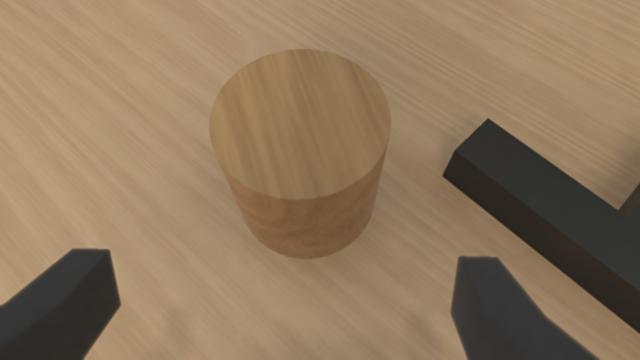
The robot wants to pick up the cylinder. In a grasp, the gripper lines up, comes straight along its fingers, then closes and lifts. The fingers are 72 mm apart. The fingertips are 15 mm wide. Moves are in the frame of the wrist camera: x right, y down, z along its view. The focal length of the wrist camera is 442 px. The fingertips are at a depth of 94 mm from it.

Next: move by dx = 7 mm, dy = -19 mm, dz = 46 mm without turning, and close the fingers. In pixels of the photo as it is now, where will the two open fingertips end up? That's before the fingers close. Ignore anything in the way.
(203, 186) and (430, 190)

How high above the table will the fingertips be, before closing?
32 mm

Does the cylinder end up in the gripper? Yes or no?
Yes

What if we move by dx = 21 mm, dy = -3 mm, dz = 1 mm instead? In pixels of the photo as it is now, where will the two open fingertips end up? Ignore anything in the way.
(213, 261) and (549, 268)

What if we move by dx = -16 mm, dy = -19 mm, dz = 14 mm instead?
(78, 187) and (371, 191)
